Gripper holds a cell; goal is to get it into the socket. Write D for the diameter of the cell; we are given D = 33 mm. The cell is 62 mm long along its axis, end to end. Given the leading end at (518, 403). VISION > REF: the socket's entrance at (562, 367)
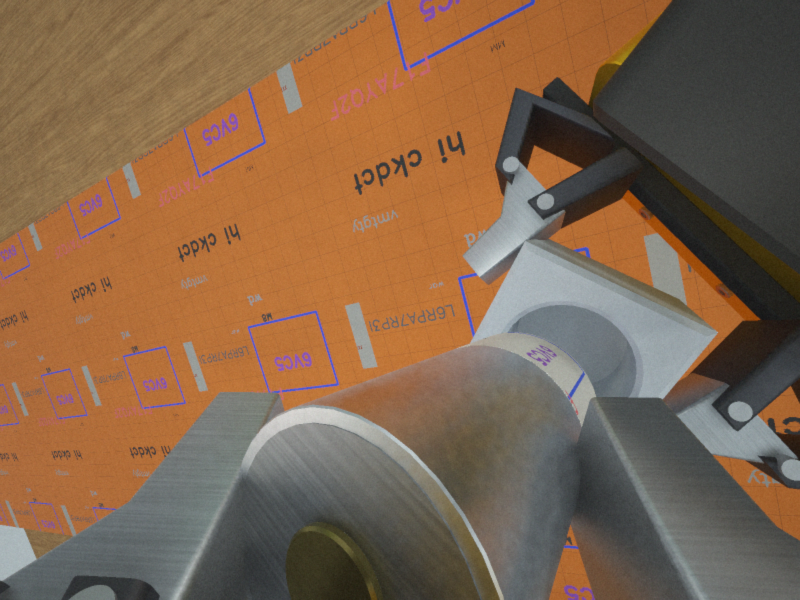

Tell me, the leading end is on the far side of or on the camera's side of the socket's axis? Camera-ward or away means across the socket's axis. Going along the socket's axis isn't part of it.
Far side

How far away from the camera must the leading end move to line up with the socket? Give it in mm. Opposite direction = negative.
-4.8

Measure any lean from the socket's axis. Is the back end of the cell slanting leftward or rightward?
It slants leftward.

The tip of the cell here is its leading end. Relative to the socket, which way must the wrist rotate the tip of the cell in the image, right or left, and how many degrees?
Left, 7 degrees

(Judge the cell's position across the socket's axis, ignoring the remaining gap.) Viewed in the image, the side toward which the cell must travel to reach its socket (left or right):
Right

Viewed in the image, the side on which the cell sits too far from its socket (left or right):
Left

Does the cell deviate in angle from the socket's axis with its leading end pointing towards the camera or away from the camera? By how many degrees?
6 deg away

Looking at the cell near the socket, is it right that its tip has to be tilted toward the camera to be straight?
Yes
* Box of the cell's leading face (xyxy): [453, 332, 598, 474]
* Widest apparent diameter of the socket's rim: 140 px
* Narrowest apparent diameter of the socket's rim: 119 px
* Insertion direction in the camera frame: [0.46, -0.18, 0.87]
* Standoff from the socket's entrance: 19.1 mm
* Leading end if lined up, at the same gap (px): (556, 396)
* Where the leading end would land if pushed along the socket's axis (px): (530, 374)
